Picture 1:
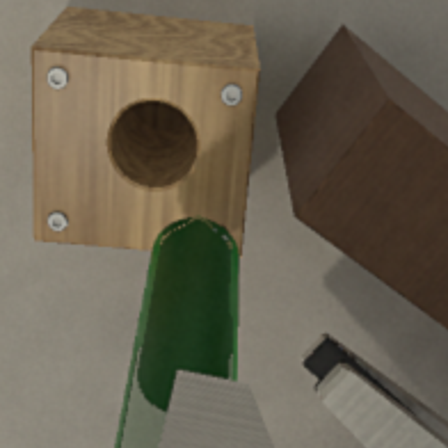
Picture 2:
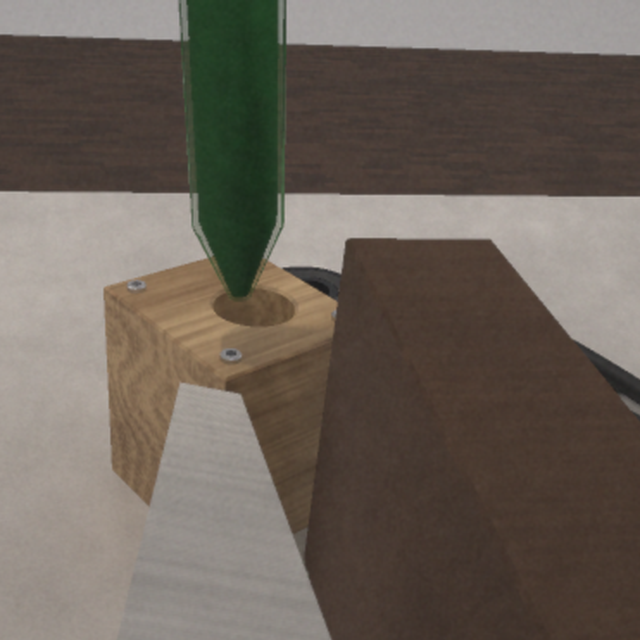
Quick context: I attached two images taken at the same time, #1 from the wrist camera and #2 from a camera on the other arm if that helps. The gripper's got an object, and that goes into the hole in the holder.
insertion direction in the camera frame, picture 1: [-0.03, -0.51, 0.86]
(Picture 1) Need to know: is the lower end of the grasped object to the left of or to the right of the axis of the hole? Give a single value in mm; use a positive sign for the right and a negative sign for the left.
11.7
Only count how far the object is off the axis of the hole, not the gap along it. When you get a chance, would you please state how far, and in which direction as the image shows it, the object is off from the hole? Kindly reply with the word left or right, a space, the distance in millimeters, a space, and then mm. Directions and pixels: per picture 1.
right 11.7 mm
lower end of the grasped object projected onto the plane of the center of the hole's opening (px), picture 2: (237, 341)
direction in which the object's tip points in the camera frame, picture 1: [0.00, -0.57, 0.82]
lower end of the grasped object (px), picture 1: (198, 225)
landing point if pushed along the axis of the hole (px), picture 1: (199, 209)
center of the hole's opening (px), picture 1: (153, 145)
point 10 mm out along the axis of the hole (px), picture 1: (151, 159)
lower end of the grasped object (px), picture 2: (239, 296)
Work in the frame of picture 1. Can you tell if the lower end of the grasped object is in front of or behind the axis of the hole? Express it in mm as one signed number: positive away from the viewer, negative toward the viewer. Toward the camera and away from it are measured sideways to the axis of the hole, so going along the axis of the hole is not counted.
12.4
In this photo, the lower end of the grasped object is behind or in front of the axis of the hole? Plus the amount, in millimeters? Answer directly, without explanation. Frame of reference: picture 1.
behind, 12.4 mm
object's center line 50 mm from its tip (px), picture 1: (186, 345)
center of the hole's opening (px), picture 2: (254, 304)
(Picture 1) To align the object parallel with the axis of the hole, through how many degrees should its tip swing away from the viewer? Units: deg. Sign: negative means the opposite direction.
4
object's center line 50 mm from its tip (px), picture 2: (233, 34)
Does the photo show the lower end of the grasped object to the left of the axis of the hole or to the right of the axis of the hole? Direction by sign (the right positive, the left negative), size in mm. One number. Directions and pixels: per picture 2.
-3.2
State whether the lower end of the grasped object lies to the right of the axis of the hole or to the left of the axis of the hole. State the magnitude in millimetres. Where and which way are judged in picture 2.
left, 3.2 mm
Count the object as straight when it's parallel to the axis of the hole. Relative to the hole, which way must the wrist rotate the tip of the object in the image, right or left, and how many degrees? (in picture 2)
Left, 4 degrees
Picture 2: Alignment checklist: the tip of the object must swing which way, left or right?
left
